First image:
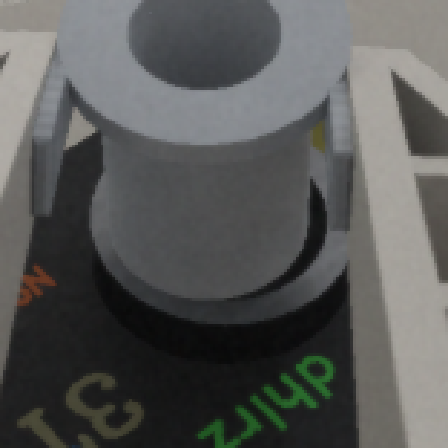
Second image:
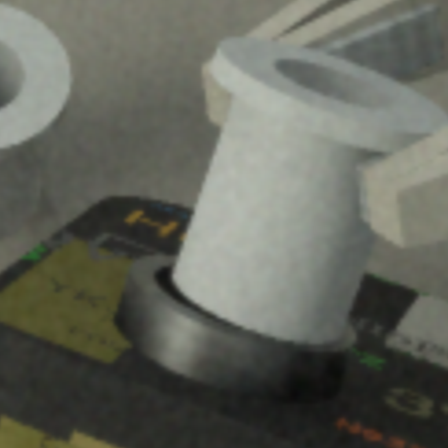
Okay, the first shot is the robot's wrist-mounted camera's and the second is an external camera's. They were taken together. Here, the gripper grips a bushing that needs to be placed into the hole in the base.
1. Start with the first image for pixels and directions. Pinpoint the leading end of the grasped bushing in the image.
[207, 218]

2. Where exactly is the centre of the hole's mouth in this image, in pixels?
[223, 216]

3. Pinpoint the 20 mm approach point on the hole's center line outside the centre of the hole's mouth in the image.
[231, 28]

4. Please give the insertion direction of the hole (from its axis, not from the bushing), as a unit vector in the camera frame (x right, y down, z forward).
[0.01, 0.71, 0.71]

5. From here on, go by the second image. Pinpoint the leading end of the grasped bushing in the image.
[257, 303]

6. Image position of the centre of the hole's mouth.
[242, 301]

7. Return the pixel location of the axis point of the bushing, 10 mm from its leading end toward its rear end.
[295, 194]

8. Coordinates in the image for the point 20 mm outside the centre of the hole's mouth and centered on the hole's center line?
[312, 79]

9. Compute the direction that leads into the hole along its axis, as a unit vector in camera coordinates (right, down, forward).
[-0.26, 0.94, 0.23]

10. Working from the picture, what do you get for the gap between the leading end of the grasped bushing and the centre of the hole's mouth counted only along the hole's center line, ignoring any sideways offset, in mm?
0.4

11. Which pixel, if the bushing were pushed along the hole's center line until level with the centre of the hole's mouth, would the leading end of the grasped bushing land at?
[255, 307]

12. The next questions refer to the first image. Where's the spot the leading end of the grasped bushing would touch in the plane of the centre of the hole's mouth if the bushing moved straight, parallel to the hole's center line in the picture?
[207, 222]

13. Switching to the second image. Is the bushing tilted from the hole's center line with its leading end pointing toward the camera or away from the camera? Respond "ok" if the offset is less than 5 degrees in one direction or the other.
ok

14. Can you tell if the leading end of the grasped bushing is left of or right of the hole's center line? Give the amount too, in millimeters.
1.2 mm right

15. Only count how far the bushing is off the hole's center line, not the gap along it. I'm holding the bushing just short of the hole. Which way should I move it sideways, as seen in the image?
Left.

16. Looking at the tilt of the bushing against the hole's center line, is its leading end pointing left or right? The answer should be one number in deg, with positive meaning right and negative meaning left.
-2

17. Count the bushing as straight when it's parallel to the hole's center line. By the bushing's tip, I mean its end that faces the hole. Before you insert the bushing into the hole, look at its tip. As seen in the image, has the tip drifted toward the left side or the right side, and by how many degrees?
The left side, 2 degrees

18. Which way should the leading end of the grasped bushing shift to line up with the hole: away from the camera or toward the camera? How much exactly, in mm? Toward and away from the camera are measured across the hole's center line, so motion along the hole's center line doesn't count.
0.5 mm away

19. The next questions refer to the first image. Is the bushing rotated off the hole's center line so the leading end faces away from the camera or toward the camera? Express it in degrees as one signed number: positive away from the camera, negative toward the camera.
+1

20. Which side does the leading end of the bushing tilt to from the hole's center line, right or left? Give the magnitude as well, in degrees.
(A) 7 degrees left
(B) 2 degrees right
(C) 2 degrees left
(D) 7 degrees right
B

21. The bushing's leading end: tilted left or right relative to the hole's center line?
right
